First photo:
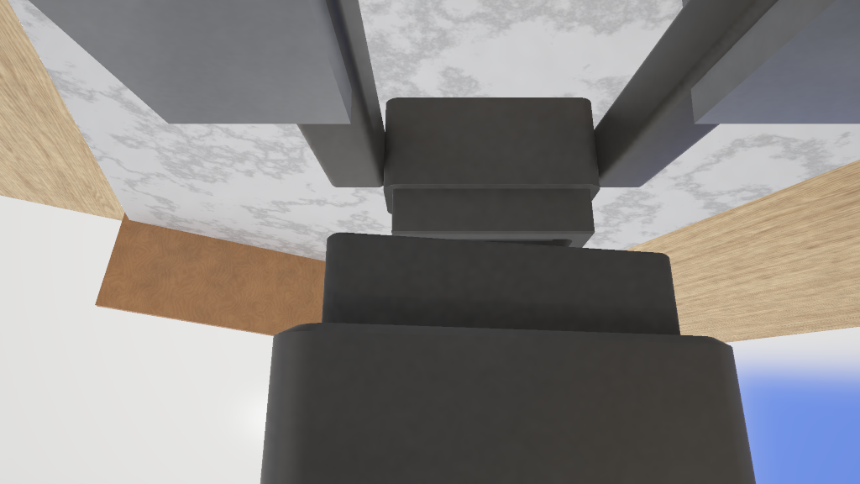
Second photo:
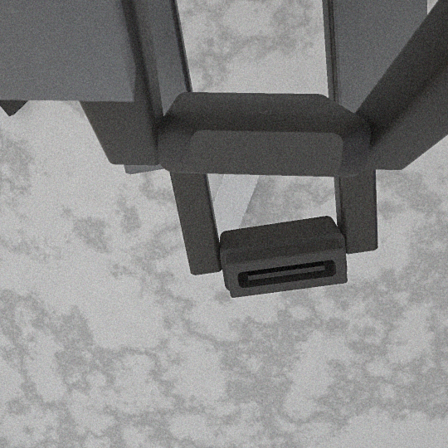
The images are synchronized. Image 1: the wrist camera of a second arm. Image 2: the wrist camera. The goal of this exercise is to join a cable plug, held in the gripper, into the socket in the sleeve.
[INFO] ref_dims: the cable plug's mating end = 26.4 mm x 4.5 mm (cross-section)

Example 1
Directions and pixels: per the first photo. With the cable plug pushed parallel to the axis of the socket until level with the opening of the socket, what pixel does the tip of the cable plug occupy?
[494, 65]
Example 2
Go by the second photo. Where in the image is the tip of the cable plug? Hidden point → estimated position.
[248, 111]
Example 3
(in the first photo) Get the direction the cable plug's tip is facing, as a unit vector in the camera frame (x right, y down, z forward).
[0.00, -0.95, 0.32]
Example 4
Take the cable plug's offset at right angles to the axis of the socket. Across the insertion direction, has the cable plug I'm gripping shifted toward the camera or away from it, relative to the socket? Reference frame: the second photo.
It has shifted toward the camera.
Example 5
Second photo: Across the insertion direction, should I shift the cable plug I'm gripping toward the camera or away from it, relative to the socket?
I should shift it away from the camera.
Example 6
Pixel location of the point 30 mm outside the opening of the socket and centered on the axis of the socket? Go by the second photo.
[301, 328]
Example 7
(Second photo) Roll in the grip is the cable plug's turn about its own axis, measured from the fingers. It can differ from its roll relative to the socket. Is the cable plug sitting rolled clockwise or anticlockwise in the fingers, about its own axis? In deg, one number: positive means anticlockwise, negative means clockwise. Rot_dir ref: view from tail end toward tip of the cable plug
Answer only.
0
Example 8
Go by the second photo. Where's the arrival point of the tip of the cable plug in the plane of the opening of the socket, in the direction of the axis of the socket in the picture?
[245, 102]
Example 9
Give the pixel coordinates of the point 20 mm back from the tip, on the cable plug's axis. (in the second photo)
[254, 125]
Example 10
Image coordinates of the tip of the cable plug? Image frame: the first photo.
[502, 251]
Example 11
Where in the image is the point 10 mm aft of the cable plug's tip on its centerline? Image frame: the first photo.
[508, 386]
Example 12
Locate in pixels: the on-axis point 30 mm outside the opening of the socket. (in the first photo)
[497, 433]
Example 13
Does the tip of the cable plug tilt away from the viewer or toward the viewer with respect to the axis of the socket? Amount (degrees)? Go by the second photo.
0°
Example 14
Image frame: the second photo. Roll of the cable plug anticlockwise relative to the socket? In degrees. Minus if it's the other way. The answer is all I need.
-11
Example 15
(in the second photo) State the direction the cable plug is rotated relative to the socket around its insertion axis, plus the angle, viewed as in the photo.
clockwise, 11°
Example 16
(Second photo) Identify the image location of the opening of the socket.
[286, 274]
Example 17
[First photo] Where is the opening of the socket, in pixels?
[490, 243]
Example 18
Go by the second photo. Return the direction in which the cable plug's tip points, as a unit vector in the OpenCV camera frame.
[0.09, -0.35, 0.93]
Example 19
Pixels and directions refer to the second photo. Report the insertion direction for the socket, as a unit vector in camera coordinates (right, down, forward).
[0.09, -0.35, 0.93]
